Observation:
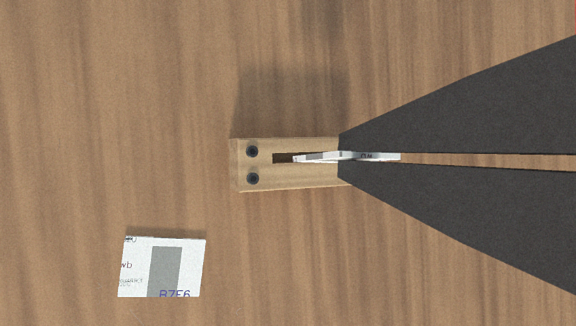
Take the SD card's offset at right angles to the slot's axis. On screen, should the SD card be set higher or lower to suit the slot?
higher
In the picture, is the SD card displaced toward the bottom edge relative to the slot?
Yes
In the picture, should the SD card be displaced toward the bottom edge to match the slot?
No
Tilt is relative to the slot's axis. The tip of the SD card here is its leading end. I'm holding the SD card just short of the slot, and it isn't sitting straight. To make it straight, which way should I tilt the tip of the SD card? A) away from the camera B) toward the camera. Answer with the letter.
A
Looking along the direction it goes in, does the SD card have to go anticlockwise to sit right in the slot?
Yes
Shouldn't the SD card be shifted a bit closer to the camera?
Yes
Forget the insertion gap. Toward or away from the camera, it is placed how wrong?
Too far away from the camera
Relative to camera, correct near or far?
Near
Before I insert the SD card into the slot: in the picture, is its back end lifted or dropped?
Lifted
